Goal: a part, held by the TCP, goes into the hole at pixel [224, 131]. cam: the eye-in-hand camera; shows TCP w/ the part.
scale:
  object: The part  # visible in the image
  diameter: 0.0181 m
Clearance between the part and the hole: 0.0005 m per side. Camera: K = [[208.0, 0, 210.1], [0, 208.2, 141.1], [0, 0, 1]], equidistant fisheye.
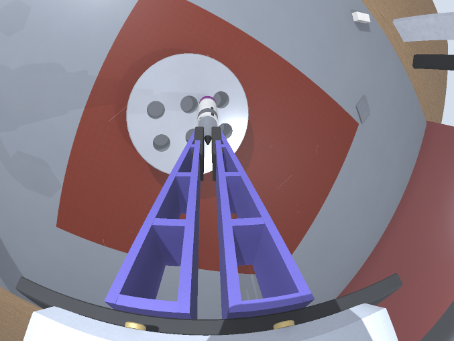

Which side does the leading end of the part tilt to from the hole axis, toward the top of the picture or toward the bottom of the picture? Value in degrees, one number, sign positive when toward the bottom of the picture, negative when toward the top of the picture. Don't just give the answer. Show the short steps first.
Leading end at (207, 103)
50 mm back along its center line: (207, 121)
If it were straight, that would be at (222, 105)
The difference has a component of 19.9 px toward the bottom of the picture
At about 1.18 px/mm, that's 19.9 / 1.18 = 16.9 mm
Its rear end leans asin(16.9 / 50) = 20° that way, so its leading end points toward the top of the picture
So: -20

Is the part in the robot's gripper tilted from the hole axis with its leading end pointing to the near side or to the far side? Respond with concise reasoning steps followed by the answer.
Leading end at (207, 103)
50 mm back along its center line: (207, 121)
If it were straight, that would be at (222, 105)
The difference has a component of 7.5 px to the near side
At about 1.13 px/mm, that's 7.5 / 1.13 = 6.6 mm
Its rear end leans asin(6.6 / 50) = 8° that way, so its leading end points to the far side
So: Far side

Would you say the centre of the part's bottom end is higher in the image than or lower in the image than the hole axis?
Higher

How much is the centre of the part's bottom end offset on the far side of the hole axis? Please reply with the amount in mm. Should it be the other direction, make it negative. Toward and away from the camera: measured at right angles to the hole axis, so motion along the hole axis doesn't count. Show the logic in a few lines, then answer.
Leading end at (207, 103), hole at (224, 131)
Gap along the axis ≈ 3.1 mm
Pushed straight in, it lands at (206, 103)
Its miss has a component of 26.1 px to the near side
Scale that way ≈ 0.86 px/mm
Offset = 26.1 / 0.86 = 30.3 mm
So: -30.3

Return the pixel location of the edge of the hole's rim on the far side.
(232, 133)

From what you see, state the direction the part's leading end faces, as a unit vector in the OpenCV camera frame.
[-0.01, -0.47, 0.88]

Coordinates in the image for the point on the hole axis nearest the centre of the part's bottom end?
(225, 131)
